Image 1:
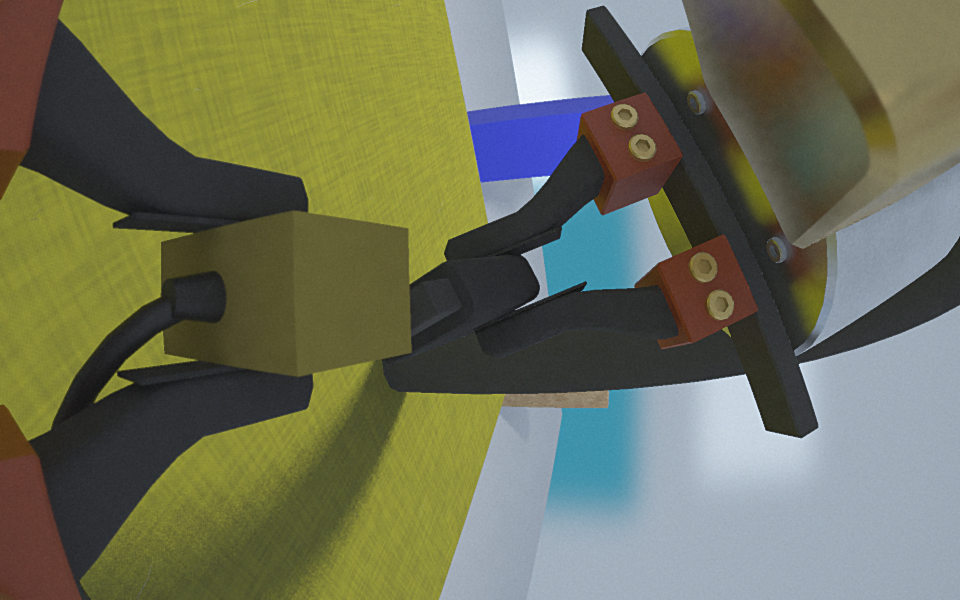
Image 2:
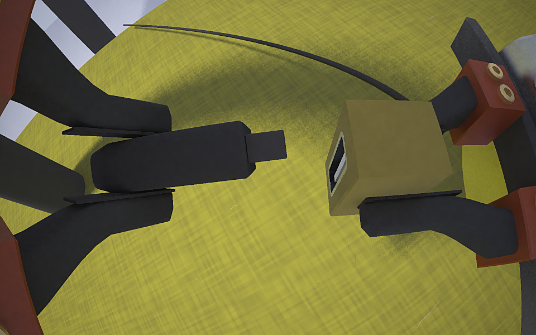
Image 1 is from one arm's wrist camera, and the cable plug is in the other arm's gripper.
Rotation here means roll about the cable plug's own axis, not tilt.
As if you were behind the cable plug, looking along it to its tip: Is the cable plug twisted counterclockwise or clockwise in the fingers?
clockwise

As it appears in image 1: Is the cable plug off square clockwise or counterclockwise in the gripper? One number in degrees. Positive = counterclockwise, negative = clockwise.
2
